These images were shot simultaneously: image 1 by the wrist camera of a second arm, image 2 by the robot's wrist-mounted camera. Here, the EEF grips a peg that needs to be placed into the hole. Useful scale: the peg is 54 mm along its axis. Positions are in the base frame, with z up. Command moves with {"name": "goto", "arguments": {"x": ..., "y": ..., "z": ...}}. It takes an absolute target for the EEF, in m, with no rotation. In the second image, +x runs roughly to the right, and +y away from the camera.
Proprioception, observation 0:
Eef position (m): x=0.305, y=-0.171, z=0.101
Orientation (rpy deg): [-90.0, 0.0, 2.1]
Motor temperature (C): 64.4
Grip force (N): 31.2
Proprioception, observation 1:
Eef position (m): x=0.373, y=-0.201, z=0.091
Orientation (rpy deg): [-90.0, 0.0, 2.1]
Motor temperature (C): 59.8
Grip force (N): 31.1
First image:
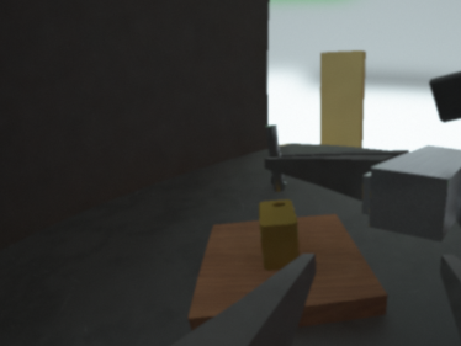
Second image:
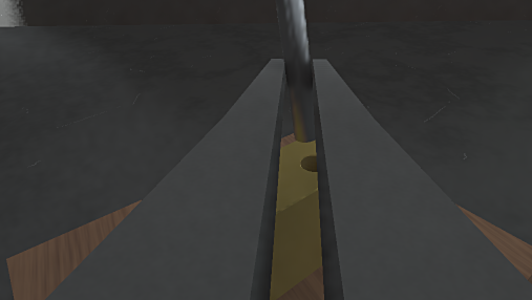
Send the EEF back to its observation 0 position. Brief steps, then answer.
Now at x=0.373, y=-0.201, z=0.091
Move by x=-0.068, y=0.030, z=0.010
x: 0.373 - 0.068 = 0.305
y: -0.201 + 0.030 = -0.171
z: 0.091 + 0.010 = 0.101
Final answer: {"name": "goto", "arguments": {"x": 0.305, "y": -0.171, "z": 0.101}}
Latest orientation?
[-90.0, 0.0, 2.1]
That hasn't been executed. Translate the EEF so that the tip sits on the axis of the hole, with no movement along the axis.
{"name": "goto", "arguments": {"x": 0.376, "y": -0.196, "z": 0.091}}
